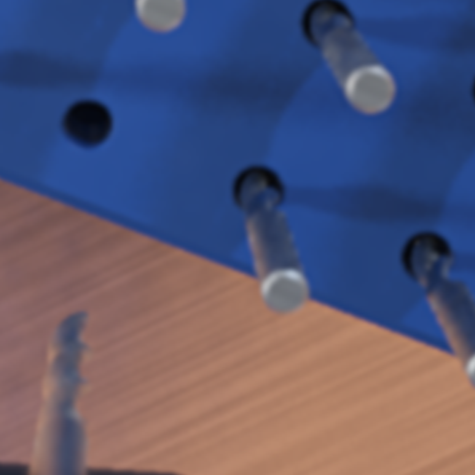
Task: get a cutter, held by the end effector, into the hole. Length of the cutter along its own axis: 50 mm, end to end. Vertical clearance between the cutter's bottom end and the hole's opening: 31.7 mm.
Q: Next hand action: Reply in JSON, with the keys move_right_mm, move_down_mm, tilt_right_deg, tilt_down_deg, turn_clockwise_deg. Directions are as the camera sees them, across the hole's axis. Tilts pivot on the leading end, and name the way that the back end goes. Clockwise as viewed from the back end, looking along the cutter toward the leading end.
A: {"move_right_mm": 0.6, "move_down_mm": -10.7, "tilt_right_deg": 0, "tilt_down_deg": 0, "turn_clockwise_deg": 0}
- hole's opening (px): [88, 124]
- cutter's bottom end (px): [72, 329]
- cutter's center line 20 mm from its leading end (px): [65, 406]
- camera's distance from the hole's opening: 20.6 cm
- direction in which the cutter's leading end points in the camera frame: [0.05, -0.15, 0.99]
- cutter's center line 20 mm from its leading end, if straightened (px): [65, 406]
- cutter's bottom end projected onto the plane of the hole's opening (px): [81, 236]
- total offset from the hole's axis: 11 mm
